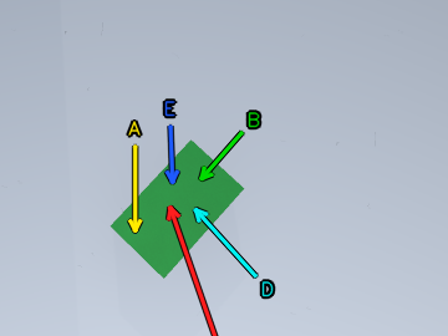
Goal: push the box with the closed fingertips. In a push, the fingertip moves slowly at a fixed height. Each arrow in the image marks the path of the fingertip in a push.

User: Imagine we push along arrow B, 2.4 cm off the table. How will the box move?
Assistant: It slides along with almost no turn.
